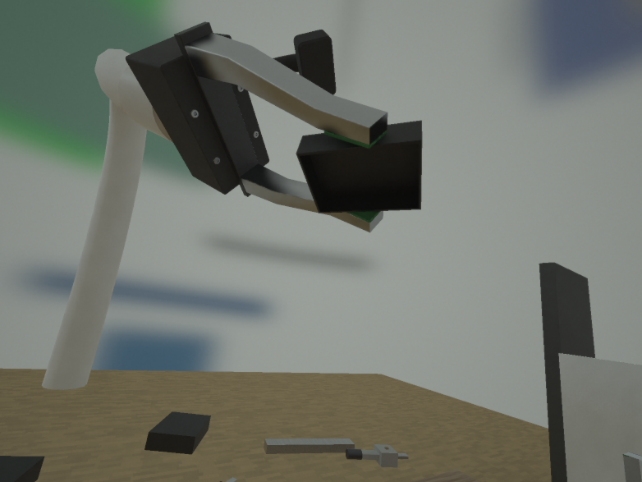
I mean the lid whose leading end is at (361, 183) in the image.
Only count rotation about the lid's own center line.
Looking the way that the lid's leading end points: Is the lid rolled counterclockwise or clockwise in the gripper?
clockwise

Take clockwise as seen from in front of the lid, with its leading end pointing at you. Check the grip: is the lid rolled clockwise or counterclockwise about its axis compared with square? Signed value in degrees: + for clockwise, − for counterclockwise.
-7

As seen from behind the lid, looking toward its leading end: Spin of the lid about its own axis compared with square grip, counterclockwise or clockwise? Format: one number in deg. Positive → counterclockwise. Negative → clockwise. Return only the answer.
-7

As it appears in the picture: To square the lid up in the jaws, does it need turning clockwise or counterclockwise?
clockwise
